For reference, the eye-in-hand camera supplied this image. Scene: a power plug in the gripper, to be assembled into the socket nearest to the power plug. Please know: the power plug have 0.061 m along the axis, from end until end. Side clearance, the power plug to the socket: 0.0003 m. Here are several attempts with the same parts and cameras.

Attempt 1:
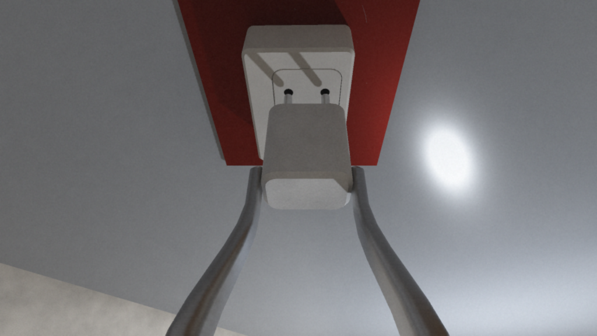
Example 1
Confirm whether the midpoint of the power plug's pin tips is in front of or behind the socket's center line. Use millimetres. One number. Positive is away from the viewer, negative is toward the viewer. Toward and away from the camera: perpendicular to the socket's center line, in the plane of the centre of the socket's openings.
0
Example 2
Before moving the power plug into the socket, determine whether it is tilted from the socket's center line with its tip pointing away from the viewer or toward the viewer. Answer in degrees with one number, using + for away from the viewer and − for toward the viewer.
0
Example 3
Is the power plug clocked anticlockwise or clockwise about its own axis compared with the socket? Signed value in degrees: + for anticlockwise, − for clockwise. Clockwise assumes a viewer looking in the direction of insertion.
0
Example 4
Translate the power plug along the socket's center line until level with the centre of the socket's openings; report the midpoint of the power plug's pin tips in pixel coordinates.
[306, 92]

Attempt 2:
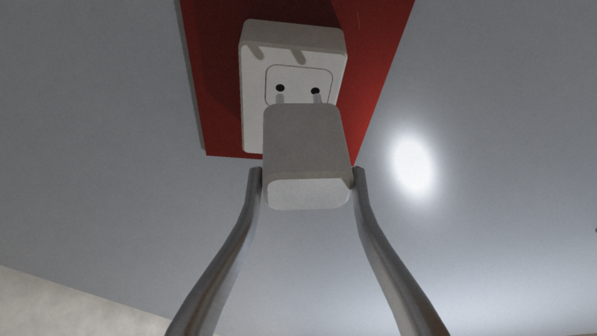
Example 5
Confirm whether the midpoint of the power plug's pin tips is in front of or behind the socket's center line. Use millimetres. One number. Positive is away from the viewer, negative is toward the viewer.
-3
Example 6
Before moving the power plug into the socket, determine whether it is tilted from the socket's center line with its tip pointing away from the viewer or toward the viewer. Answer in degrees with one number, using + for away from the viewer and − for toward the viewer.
0
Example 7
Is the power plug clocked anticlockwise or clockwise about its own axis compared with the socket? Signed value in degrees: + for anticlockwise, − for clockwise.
4
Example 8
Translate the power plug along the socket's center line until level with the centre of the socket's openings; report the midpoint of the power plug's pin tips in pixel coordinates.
[298, 85]
